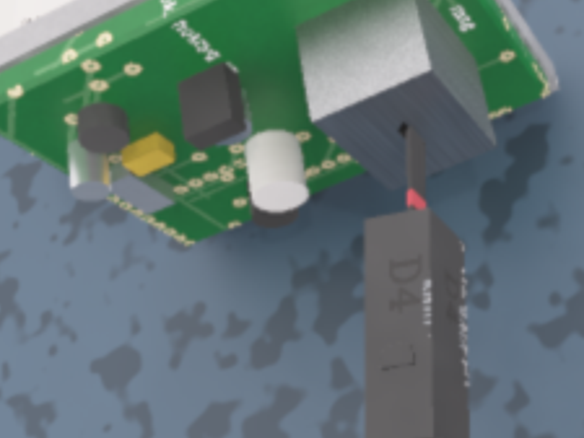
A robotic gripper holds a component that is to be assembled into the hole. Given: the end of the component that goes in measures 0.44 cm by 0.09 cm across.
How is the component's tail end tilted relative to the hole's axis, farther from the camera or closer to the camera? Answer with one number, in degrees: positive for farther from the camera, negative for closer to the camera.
+4

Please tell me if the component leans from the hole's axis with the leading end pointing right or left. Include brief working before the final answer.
Leading end at x=414, y=134
30 mm back along its center line: x=417, y=374
If it were straight, that would be at x=464, y=362
The difference has a component of 48.2 px left
At about 9.15 px/mm, that's 48.2 / 9.15 = 5.3 mm
Its tail end leans asin(5.3 / 30) = 10° that way, so its leading end points right
So: Right

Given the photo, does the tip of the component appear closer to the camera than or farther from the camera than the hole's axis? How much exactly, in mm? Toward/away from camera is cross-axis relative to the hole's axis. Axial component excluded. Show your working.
Leading end at x=414, y=134, hole at x=409, y=135
Gap along the axis ≈ 0.6 mm
Pushed straight in, it lands at x=413, y=129
Its miss has a component of 4.5 px closer to the camera
Scale that way ≈ 4.69 px/mm
Offset = 4.5 / 4.69 = 1.0 mm
So: Closer, 1.0 mm
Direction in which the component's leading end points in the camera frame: [-0.04, -0.94, 0.33]
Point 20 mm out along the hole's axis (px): x=440, y=281
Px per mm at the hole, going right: 8.4
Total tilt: 11°
